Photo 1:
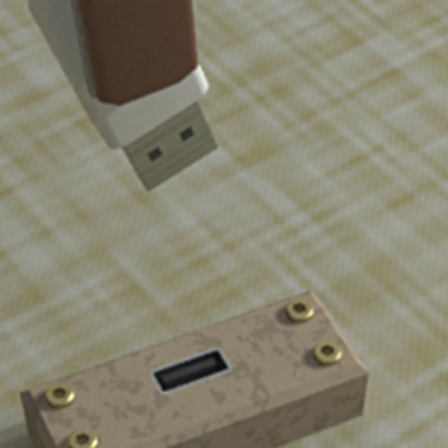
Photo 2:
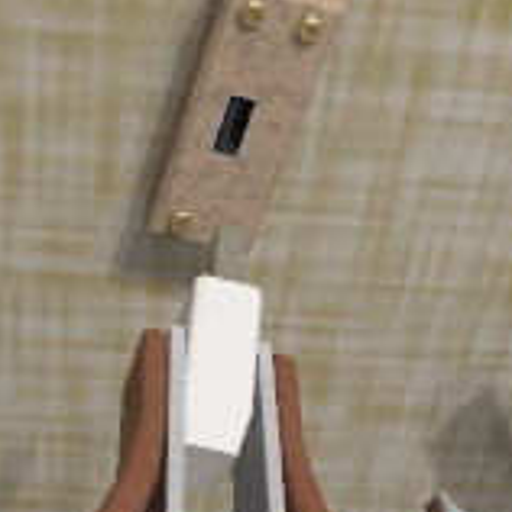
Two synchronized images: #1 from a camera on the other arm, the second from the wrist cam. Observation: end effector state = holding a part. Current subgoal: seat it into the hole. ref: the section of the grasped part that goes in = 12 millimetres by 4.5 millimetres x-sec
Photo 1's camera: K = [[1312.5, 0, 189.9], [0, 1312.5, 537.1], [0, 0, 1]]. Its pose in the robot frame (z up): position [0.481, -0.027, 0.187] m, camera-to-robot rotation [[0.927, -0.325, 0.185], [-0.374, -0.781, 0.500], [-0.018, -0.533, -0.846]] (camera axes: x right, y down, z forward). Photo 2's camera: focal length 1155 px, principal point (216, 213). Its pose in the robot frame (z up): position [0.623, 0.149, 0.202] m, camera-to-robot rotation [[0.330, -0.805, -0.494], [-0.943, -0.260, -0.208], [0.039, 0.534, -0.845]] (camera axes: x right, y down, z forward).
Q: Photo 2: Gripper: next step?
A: Tilt the part's rear end 9 degrees right and 16 degrees towards the camera, pivoting on its tip. Move the part 3.6 mm right and 2.1 mm away from the camera. Then slide it straight in.
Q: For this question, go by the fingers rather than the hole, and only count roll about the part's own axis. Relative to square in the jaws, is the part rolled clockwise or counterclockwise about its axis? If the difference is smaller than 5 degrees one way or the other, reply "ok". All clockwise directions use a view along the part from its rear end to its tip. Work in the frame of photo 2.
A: ok
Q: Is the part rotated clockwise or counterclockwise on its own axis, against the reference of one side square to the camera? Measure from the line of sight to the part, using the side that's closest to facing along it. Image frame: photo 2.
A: Clockwise
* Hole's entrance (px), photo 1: (190, 370)
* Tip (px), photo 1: (177, 161)
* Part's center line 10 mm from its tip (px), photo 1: (153, 113)
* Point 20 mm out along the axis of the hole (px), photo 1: (188, 289)
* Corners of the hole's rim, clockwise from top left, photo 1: (151, 372), (218, 349), (230, 369), (163, 393)
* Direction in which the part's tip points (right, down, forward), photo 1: [0.32, 0.42, 0.85]
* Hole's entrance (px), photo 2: (233, 126)
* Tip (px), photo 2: (223, 246)
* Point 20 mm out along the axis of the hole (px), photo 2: (239, 181)
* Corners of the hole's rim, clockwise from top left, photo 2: (231, 94), (256, 100), (236, 157), (211, 151)
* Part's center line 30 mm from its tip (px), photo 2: (204, 416)
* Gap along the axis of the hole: 42.3 mm
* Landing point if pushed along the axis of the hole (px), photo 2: (213, 118)
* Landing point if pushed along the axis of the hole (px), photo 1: (183, 352)
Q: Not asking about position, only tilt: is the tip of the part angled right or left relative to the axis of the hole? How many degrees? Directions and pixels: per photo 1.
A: Right, 18 degrees
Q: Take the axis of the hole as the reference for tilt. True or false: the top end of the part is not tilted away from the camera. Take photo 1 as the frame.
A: True
